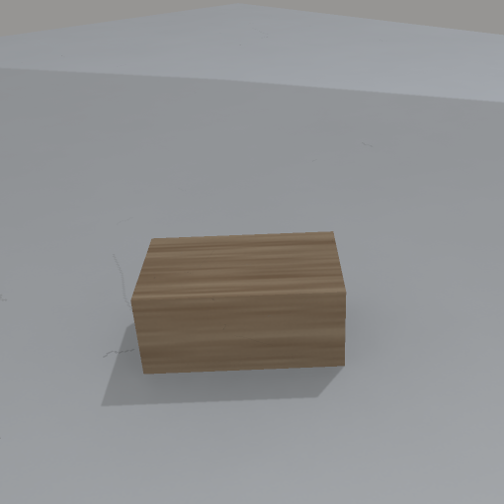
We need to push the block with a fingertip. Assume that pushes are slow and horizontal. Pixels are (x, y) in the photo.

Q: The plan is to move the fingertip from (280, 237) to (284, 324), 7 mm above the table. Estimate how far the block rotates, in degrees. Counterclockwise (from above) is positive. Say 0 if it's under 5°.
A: -29

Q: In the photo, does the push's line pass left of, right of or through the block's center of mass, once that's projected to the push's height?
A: Right of it

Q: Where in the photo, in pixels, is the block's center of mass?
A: (243, 299)

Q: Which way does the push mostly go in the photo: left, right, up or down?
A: down
